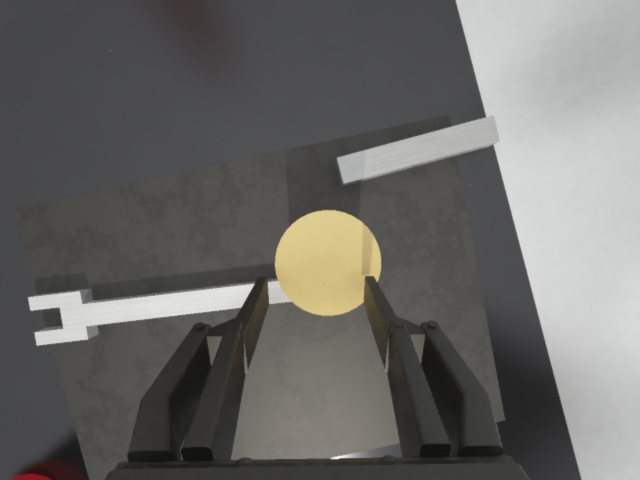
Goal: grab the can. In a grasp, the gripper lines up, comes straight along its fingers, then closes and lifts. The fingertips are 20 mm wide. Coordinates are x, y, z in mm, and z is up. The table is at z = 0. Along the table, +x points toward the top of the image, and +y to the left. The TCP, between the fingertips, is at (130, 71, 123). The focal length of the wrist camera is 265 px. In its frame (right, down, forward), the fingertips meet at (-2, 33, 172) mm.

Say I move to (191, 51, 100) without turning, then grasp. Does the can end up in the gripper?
No.
